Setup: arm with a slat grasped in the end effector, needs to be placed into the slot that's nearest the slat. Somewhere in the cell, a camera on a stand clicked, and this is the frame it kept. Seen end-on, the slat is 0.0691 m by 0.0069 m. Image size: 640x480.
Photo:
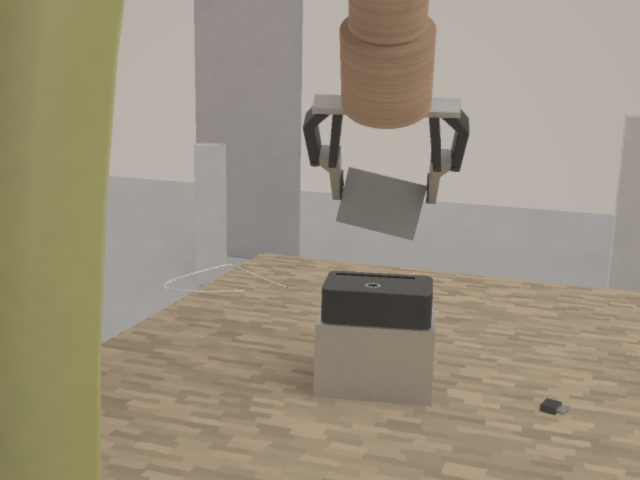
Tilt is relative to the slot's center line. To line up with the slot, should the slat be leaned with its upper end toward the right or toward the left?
Its upper end should be leaned toward the left.
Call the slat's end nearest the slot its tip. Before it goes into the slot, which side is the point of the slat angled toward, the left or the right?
It's angled toward the left.
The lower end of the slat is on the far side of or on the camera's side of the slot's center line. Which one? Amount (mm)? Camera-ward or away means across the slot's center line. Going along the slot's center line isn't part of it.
Can't tell exactly from this view: somewhere between 11.0 mm to the camera's side and 3.0 mm to the far side. I'd look again from closer, or from another side.
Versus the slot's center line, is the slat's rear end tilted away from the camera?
yes
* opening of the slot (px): (375, 275)
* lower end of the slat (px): (374, 230)
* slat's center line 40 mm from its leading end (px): (385, 185)
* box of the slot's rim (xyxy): [335, 272, 414, 279]
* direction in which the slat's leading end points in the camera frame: [-0.23, 0.96, 0.15]
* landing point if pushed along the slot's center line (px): (372, 275)
